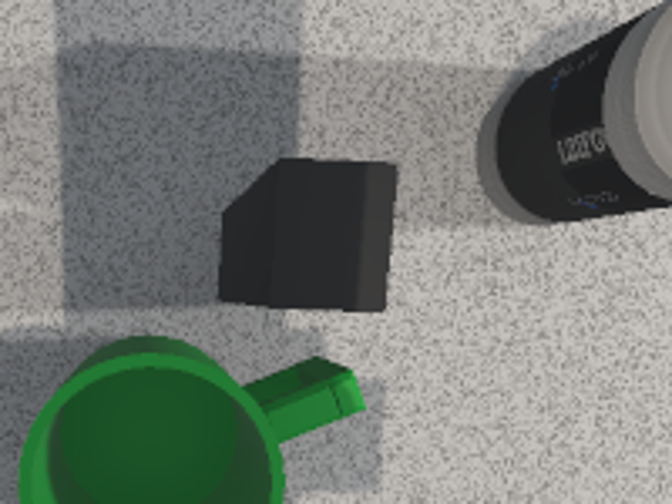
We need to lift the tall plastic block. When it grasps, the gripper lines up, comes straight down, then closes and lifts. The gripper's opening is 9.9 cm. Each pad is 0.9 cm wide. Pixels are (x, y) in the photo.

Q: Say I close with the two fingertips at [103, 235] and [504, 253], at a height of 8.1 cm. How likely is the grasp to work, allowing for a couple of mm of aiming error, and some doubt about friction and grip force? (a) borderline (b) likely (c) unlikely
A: b
